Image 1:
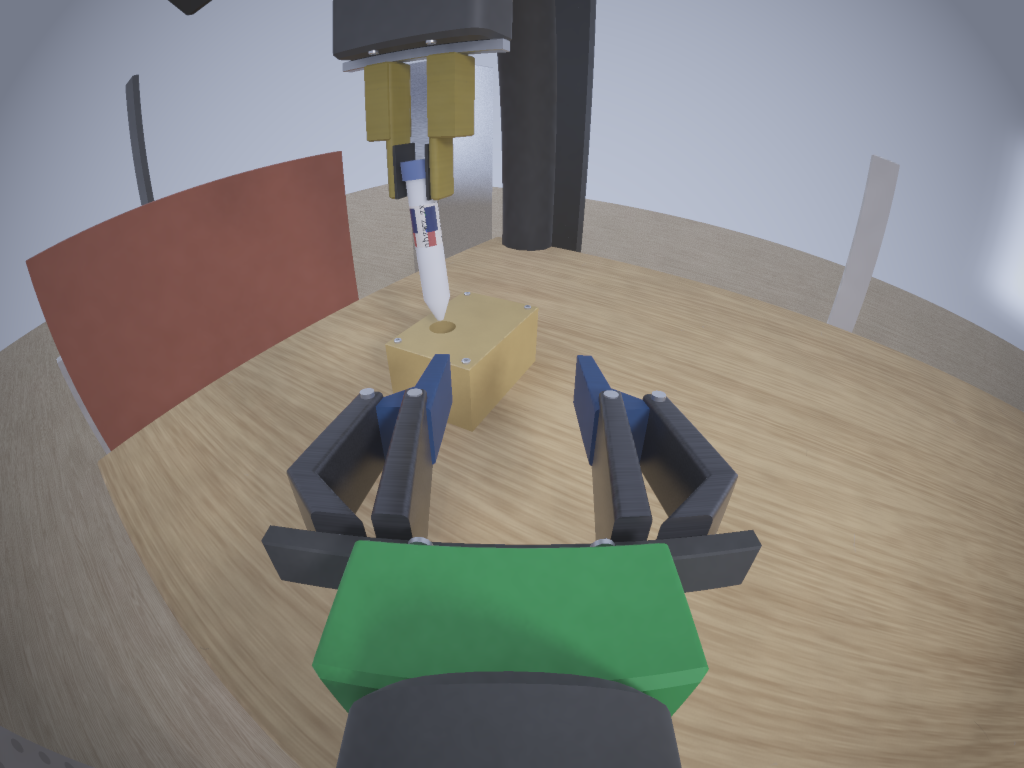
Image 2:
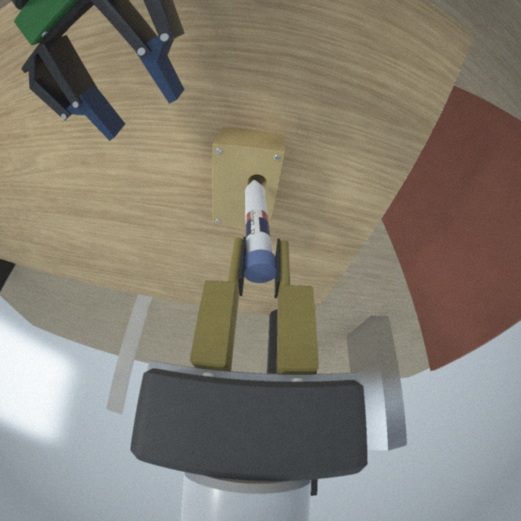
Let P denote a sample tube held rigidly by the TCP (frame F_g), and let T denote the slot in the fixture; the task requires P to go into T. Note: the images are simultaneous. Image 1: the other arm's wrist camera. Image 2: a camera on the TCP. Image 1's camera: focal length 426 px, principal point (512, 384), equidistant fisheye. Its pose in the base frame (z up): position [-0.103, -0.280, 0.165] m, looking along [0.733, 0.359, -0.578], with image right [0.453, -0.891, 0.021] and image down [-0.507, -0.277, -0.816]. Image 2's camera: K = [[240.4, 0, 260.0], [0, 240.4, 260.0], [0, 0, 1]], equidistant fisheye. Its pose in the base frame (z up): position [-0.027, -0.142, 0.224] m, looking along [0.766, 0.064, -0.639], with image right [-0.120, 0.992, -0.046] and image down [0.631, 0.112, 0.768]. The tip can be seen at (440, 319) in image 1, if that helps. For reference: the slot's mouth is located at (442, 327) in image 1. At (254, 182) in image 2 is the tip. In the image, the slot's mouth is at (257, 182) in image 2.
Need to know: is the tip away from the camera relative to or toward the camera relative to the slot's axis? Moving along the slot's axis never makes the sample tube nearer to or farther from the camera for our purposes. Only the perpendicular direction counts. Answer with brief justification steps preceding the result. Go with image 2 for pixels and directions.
Image 2: tip at (254, 182), slot at (257, 182)
Image 1: tip at (440, 319), slot at (442, 327)
Let g be the gap along the axis, d the offset away from image 2's camera, and s the offset to the right in image 2
s ≈ -2.5 mm
In image 2 it looks 0.1 mm out along the axis: 0.53 g + 0.85 d + 0.01 s = 0.1
In image 1 it looks 4.8 mm out along the axis: 0.89 g + 0.37 d + 0.27 s = 4.8
Solving: g = 8.2 mm, d = -5.0 mm
Answer: toward
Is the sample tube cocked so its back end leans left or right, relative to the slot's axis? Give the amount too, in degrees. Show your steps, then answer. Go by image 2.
Tip at (254, 182)
50 mm back along its center line: (256, 221)
If it were straight, that would be at (249, 220)
The difference has a component of 7.6 px right
At about 1.48 px/mm, that's 7.6 / 1.48 = 5.1 mm
Its back end leans asin(5.1 / 50) = 6° that way, so its tip points left
Answer: right, 6°
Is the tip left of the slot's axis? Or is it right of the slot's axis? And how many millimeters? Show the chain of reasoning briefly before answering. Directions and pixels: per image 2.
Tip at (254, 182), slot at (257, 182)
Gap along the axis ≈ 8.3 mm
Pushed straight in, it lands at (254, 177)
Its miss has a component of 2.9 px left
Scale that way ≈ 1.16 px/mm
Offset = 2.9 / 1.16 = 2.5 mm
Answer: left, 2.5 mm
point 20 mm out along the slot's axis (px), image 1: (440, 297)
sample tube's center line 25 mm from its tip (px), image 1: (434, 279)
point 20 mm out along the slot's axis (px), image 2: (255, 195)
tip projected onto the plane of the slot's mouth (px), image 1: (441, 331)
